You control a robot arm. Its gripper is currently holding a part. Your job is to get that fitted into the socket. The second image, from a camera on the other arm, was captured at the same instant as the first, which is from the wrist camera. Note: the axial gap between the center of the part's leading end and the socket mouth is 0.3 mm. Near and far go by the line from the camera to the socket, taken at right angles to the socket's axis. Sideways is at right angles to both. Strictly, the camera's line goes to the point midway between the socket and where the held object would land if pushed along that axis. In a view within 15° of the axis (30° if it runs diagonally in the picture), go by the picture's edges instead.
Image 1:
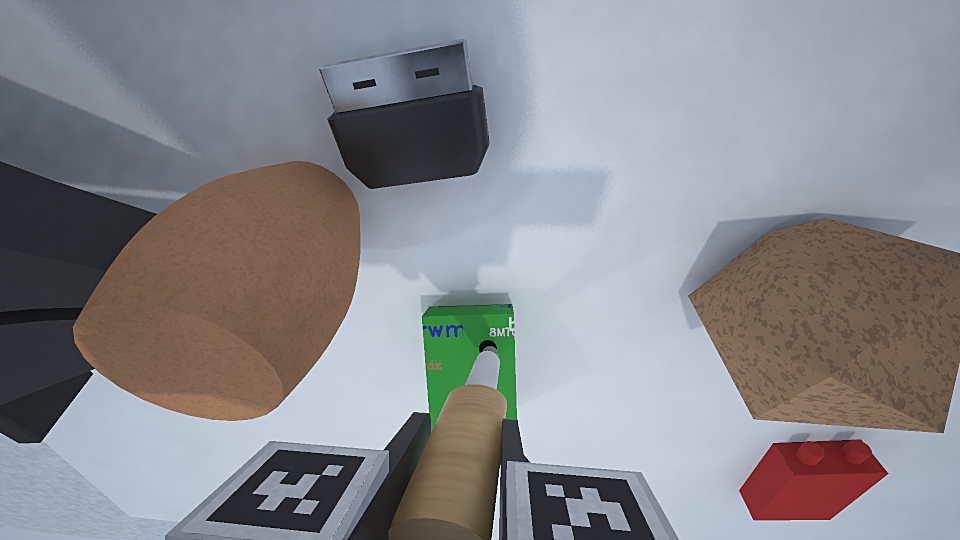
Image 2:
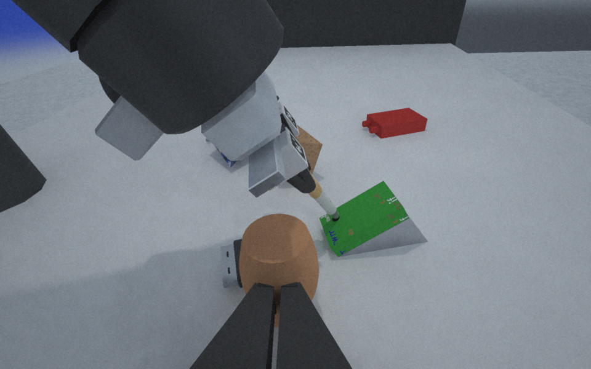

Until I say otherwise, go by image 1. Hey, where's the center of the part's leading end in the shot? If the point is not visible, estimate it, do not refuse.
[490, 352]
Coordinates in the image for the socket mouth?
[487, 348]
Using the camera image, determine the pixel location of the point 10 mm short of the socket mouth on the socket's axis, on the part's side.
[486, 360]
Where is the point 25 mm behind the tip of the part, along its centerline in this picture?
[480, 387]
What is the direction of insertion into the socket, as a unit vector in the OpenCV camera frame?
[0.08, -0.18, 0.98]
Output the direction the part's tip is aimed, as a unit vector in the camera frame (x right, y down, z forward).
[0.16, -0.18, 0.97]
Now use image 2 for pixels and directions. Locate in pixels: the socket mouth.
[335, 218]
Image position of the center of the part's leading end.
[336, 216]
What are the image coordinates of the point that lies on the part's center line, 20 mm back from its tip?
[323, 201]
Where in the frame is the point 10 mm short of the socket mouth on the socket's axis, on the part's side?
[329, 209]
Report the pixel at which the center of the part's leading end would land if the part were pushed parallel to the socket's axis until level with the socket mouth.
[336, 216]
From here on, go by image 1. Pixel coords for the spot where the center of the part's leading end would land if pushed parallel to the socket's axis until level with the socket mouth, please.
[490, 352]
